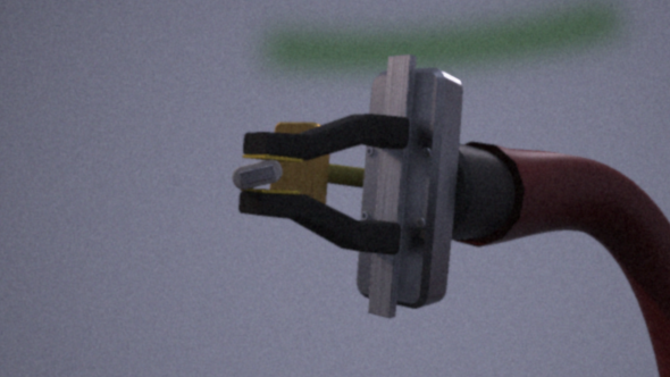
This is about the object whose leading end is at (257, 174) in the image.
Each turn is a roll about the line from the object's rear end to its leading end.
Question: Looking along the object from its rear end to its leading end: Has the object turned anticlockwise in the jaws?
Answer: No

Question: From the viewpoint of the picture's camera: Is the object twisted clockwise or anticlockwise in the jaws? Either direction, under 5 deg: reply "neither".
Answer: Anticlockwise

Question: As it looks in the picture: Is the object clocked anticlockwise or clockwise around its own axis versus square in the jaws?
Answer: Anticlockwise

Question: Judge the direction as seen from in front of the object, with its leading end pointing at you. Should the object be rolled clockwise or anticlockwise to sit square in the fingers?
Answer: Clockwise
